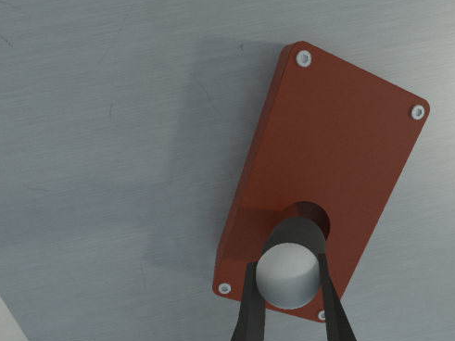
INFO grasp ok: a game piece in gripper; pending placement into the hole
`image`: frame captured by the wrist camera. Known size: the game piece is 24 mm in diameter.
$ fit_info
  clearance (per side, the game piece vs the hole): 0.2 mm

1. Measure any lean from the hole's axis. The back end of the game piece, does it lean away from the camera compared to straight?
No
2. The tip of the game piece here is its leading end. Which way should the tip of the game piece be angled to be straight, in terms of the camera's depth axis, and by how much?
Toward the camera, 12°
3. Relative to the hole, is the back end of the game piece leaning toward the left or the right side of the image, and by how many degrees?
Toward the left side, 7 degrees
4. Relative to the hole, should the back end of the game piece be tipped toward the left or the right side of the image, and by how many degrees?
Toward the right side, 7 degrees
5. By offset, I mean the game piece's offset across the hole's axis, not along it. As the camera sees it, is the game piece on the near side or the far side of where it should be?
the far side
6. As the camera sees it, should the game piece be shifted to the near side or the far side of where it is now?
the near side
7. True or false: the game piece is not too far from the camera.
False
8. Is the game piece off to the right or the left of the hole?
It's off to the left.
